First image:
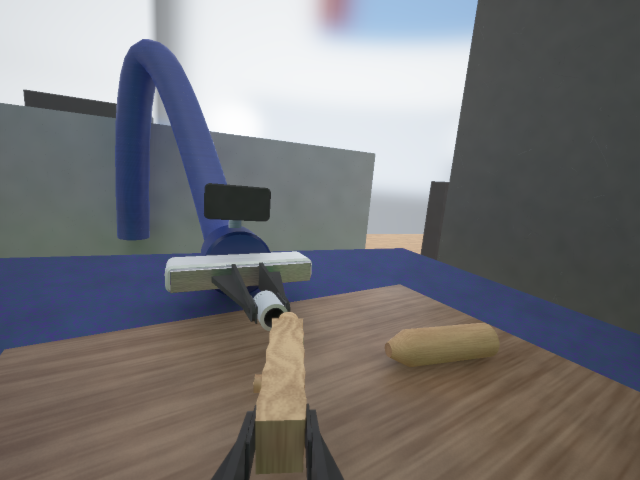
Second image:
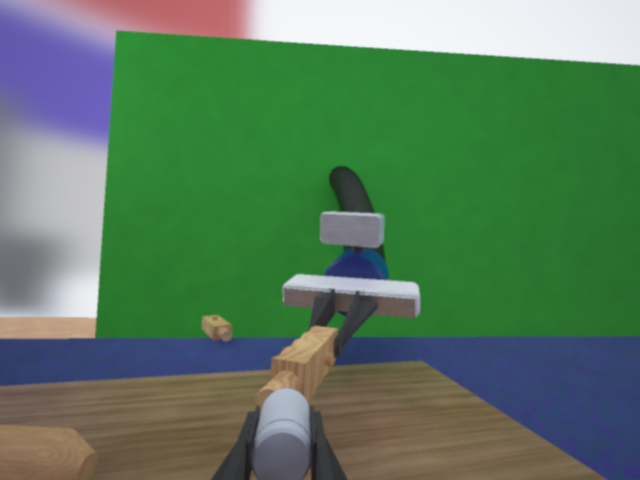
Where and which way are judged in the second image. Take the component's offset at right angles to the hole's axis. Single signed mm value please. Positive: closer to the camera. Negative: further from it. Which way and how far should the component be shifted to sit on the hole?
1.1

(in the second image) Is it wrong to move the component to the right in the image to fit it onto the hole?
No

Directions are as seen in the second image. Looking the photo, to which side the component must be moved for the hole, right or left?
Right

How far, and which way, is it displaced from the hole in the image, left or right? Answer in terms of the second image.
7.3 mm left

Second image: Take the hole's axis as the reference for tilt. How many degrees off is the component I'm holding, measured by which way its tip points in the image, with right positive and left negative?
-20°
